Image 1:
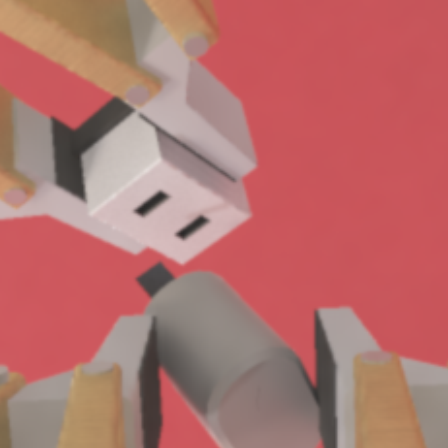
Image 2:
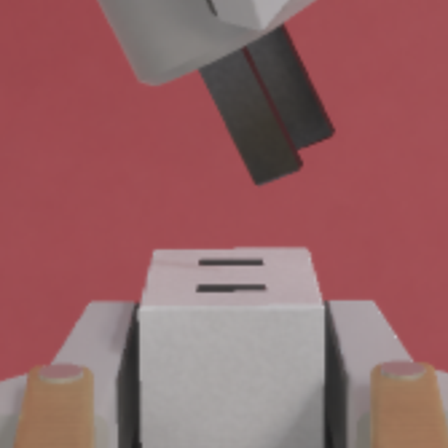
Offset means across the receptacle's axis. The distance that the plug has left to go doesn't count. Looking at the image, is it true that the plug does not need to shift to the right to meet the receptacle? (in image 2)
Yes

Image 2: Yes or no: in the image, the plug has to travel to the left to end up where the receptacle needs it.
Yes

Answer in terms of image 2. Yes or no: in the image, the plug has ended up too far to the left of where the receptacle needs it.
No

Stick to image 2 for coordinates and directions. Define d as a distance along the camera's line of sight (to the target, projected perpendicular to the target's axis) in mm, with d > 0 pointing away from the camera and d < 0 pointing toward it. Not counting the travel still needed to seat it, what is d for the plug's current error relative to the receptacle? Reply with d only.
2

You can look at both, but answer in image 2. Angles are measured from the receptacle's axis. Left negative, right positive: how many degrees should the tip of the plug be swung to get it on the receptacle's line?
-25.8°

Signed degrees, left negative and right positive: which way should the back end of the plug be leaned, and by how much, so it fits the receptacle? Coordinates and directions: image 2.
+25.8°

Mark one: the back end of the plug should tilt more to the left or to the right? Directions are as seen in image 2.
right
